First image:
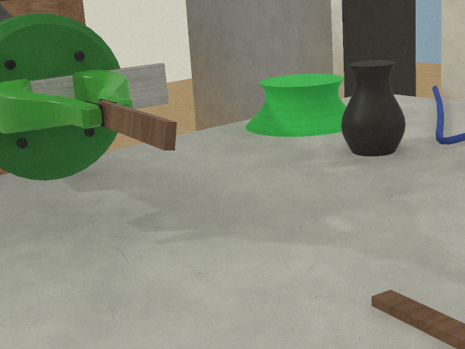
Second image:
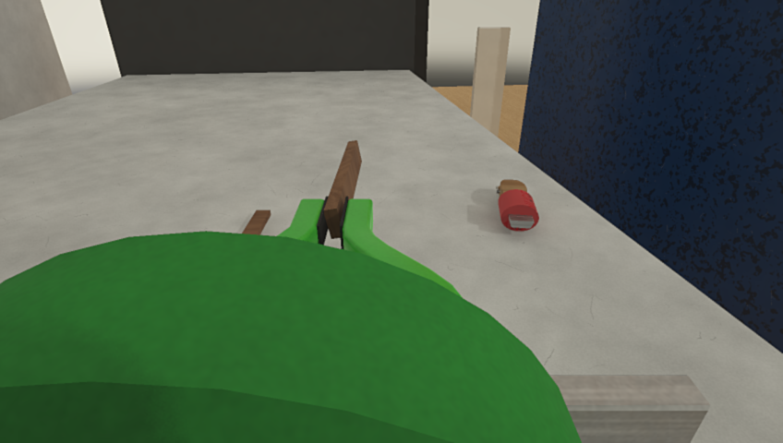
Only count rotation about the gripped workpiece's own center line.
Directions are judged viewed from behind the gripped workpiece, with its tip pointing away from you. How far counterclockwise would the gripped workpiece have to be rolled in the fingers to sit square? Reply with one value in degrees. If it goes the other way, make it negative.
-10
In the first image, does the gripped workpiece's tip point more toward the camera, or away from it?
toward
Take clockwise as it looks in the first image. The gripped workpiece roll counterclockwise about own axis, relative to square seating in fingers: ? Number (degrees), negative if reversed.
-10
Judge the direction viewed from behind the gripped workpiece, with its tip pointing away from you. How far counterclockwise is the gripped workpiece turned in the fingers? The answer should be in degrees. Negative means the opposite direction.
10
